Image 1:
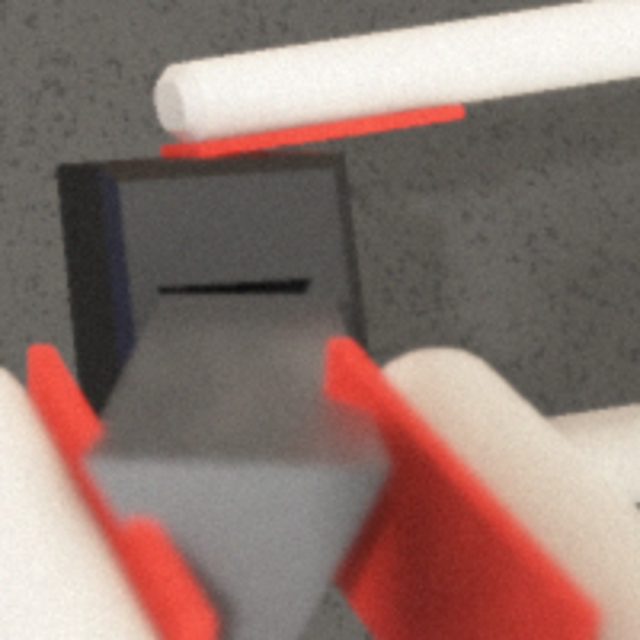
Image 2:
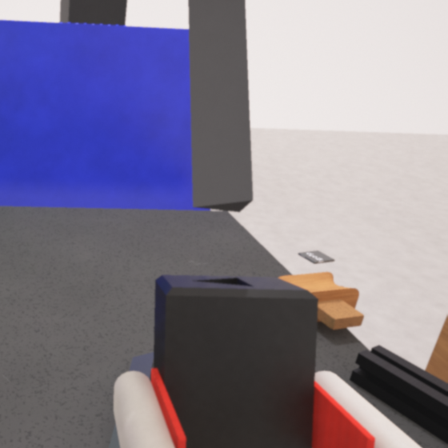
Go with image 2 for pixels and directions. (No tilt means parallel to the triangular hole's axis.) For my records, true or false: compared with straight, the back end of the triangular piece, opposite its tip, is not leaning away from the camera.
False
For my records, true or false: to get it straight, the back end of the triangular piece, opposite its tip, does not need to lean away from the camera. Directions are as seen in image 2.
True
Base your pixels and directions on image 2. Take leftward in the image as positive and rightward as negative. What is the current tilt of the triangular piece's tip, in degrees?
-3.4°
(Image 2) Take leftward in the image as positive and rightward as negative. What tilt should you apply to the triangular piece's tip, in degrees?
3.4°
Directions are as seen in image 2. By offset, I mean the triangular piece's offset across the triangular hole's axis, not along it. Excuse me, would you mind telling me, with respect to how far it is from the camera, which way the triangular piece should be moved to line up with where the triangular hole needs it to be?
Nearer the camera
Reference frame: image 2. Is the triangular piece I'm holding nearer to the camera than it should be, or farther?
It's farther than it should be.
